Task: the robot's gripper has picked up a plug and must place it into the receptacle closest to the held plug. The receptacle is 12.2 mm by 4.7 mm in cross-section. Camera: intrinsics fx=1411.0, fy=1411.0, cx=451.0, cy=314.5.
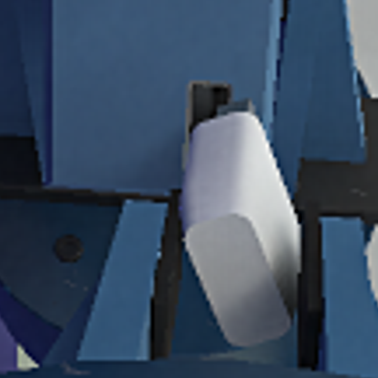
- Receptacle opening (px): (208, 128)
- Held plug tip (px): (249, 142)
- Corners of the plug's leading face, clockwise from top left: (216, 106), (249, 96), (280, 178), (248, 187)
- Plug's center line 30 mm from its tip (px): (240, 251)
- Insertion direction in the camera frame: [-0.11, -0.53, 0.84]
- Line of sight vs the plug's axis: 24 degrees
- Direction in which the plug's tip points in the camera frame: [-0.09, -0.51, 0.86]
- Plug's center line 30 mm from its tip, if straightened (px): (247, 258)
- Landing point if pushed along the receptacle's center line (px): (249, 131)
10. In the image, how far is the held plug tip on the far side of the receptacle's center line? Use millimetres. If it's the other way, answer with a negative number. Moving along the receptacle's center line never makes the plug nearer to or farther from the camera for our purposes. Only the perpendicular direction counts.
0
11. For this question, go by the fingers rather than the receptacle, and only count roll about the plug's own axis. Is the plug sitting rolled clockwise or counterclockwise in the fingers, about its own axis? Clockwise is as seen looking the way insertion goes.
Counterclockwise
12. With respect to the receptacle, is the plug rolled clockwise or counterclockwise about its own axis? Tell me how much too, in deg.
Counterclockwise, 23 degrees
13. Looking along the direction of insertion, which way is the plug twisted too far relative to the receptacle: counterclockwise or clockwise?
counterclockwise
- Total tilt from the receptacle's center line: 2 degrees
